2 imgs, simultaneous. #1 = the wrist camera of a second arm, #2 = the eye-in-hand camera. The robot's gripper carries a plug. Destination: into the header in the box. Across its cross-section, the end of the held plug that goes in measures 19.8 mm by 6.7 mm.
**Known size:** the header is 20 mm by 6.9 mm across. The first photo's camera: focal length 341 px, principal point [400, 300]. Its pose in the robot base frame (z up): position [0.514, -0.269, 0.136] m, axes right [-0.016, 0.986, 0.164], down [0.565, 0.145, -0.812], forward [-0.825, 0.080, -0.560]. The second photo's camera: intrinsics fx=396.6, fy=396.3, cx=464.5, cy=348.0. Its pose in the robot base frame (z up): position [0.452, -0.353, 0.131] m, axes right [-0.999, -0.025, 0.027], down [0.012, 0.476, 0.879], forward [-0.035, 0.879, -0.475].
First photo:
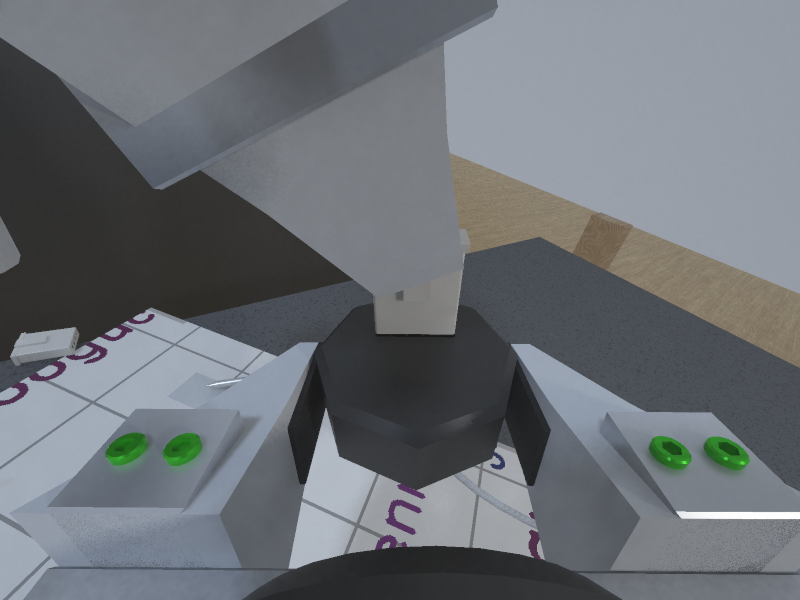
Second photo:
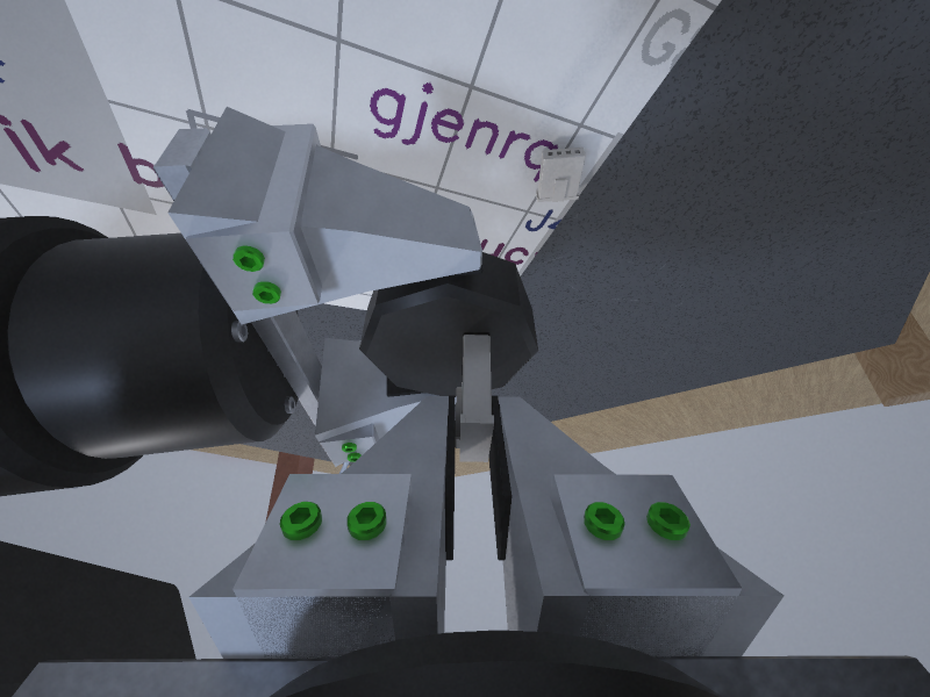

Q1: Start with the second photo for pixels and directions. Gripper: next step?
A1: It's lined up and straight, so slide it straight in.
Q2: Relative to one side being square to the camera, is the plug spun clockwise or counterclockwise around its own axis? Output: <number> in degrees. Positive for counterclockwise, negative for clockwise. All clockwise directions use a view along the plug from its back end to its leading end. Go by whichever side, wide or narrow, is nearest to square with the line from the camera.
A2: -2.3
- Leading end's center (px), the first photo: [414, 326]
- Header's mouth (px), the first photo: [414, 327]
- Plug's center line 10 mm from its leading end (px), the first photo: [415, 294]
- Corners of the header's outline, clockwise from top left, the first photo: [376, 318], [452, 319], [455, 337], [375, 336]
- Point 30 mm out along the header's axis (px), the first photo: [418, 216]
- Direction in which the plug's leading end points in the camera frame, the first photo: [0.00, 0.80, 0.60]
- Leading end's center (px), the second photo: [475, 357]
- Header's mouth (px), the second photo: [475, 355]
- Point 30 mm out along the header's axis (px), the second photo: [477, 461]
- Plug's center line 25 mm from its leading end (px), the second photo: [475, 442]
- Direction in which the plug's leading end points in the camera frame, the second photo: [0.01, -0.79, 0.61]
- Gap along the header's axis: 0.6 mm
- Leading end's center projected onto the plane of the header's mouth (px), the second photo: [475, 355]
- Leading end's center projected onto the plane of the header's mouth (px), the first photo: [414, 327]
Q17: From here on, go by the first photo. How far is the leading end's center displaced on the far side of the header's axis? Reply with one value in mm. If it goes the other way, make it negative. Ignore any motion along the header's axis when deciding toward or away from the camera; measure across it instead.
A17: 0.0
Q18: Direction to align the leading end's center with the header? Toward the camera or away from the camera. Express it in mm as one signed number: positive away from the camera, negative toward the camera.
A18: 0.0
